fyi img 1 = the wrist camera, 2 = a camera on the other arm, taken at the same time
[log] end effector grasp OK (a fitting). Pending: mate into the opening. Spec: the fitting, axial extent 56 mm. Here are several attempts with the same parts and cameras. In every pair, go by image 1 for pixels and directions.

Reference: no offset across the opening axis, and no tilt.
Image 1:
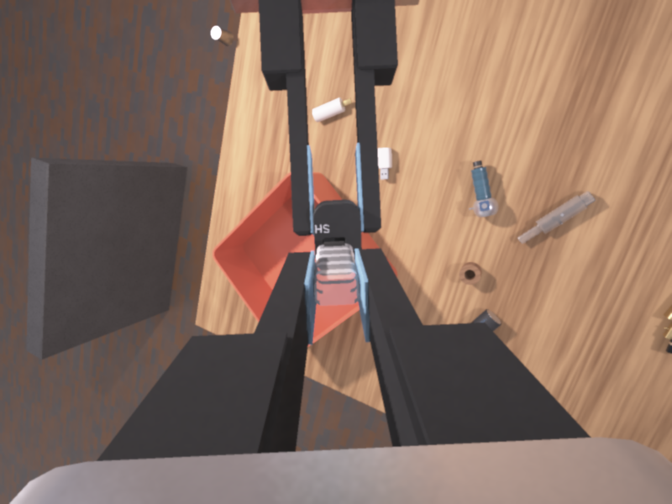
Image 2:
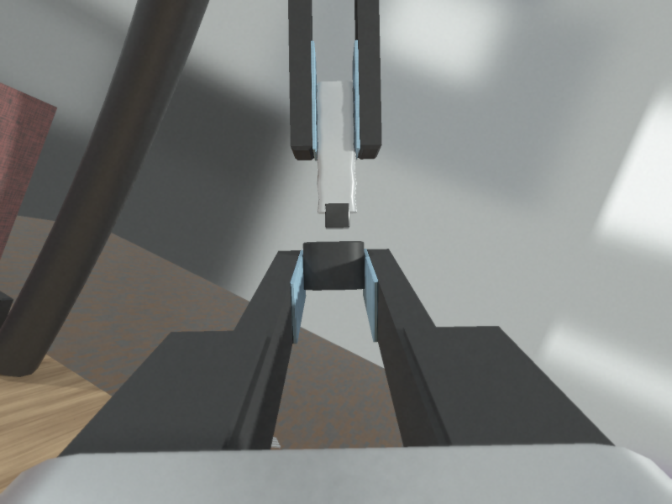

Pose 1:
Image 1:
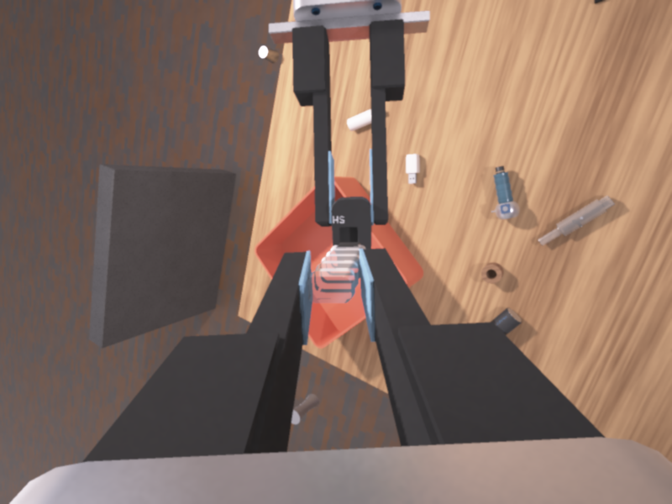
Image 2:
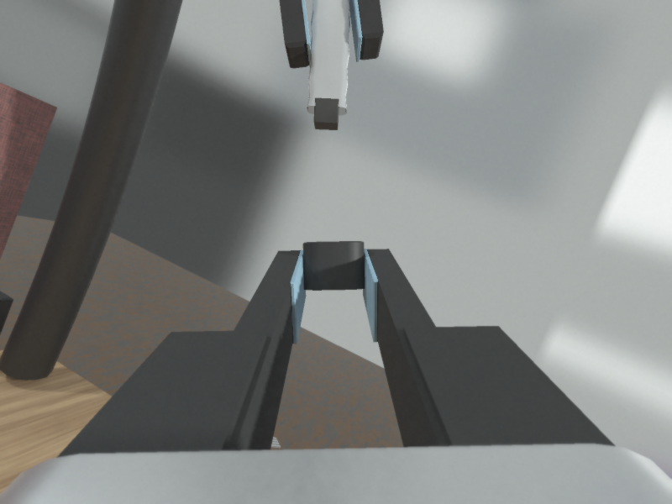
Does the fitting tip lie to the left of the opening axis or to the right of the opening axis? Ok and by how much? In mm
3.6 mm right
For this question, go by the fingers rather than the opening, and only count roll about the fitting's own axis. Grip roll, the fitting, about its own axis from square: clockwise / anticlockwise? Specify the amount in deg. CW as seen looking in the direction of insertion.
0 deg
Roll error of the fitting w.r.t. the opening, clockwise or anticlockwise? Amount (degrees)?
0 deg
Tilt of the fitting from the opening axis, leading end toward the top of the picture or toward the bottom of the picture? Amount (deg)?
0 deg
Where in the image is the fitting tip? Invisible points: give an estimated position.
(350, 252)
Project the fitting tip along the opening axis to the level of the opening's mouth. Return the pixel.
(355, 235)
